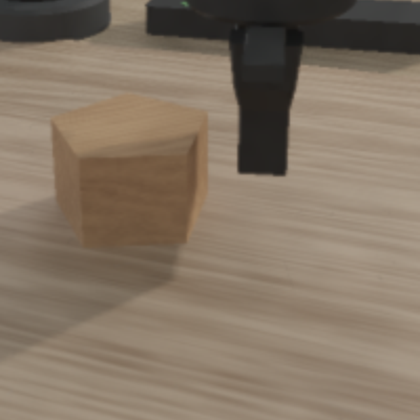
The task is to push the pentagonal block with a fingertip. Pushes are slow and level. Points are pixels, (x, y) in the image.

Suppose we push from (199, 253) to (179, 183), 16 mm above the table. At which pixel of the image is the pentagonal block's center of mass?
(131, 168)

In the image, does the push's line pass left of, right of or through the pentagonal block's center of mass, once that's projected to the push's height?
Right of it

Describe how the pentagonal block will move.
It slides, and turns counterclockwise by about 25° (seen from above).
